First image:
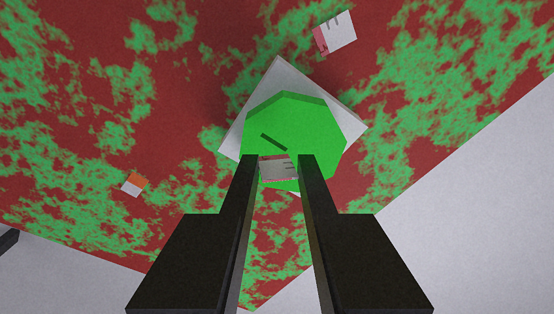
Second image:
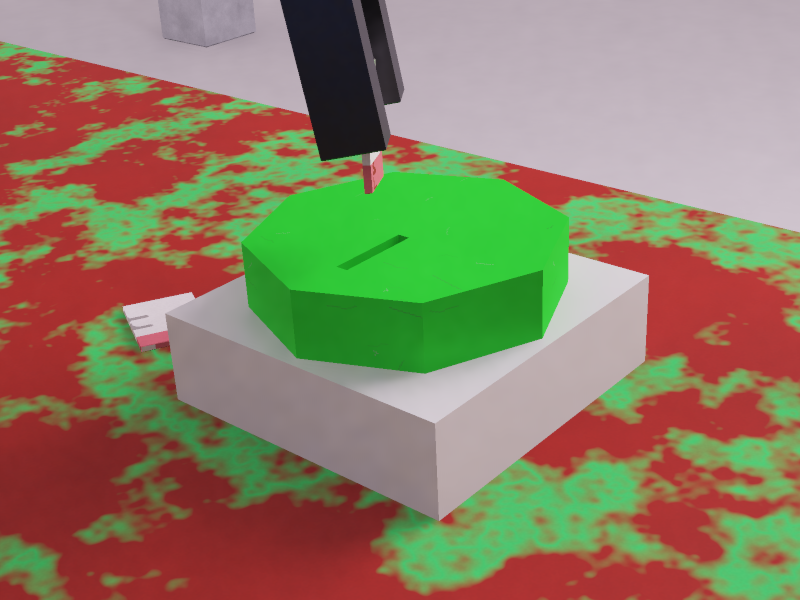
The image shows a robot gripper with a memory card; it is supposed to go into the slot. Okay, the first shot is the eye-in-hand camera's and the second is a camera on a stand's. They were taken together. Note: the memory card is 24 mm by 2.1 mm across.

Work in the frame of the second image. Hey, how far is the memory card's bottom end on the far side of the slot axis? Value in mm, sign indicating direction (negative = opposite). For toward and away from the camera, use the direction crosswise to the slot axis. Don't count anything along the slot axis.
-1
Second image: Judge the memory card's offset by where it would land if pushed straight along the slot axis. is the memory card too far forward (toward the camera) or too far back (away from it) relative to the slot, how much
too far forward, 1 mm
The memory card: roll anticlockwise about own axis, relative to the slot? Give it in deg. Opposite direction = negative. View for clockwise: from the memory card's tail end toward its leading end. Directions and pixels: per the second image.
35
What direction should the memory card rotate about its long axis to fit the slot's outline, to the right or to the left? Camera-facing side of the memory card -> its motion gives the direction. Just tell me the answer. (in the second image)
left
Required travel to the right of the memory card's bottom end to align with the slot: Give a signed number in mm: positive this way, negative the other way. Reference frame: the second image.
-1
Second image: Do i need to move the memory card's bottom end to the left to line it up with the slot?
yes
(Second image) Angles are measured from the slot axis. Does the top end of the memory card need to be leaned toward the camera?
Yes
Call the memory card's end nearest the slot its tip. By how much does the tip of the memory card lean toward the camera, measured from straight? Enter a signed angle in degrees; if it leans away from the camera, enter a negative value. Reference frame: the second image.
11°
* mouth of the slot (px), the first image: x=274, y=142
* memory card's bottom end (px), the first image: x=272, y=156
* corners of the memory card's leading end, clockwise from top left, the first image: x=256, y=156, x=287, y=153, x=287, y=155, x=256, y=158
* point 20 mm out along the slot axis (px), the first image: x=273, y=154
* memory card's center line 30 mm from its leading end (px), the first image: x=280, y=178
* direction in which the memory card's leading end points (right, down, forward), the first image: [-0.19, -0.46, 0.87]
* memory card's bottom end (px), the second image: x=374, y=185
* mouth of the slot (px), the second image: x=373, y=251
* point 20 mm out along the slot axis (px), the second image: x=369, y=183
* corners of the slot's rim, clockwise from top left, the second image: x=336, y=266, x=398, y=234, x=409, y=237, x=346, y=270
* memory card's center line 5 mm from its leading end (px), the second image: x=373, y=166
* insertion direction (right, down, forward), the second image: [0.05, 0.89, 0.45]
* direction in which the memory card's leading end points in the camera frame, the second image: [0.07, 0.96, 0.28]
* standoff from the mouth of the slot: 20 mm
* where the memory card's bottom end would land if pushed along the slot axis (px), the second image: x=378, y=253
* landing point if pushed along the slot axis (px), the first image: x=273, y=144
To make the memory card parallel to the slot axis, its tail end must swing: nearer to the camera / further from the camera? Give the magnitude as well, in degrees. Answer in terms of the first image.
further, 3 degrees
